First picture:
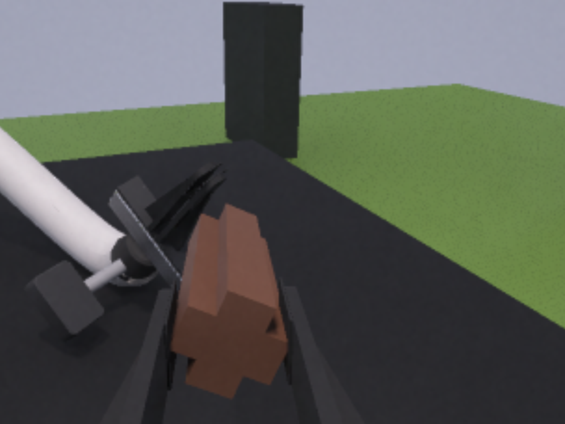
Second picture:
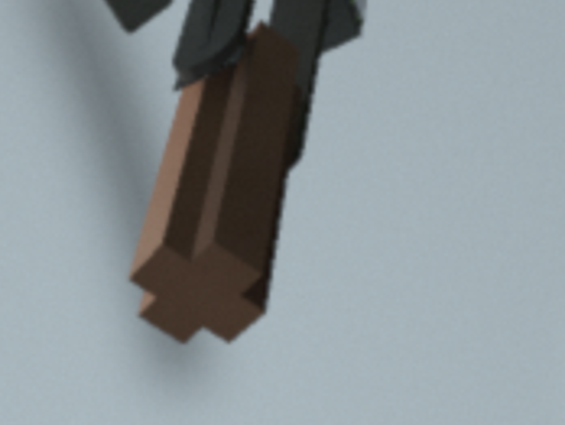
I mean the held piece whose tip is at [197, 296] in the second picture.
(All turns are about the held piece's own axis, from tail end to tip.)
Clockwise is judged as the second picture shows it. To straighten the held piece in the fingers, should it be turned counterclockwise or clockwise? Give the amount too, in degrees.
clockwise, 24°

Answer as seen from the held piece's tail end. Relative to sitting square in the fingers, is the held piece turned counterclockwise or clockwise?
clockwise

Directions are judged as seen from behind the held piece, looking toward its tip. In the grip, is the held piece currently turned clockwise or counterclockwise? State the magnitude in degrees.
clockwise, 24°

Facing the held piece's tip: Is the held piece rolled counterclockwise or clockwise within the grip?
counterclockwise
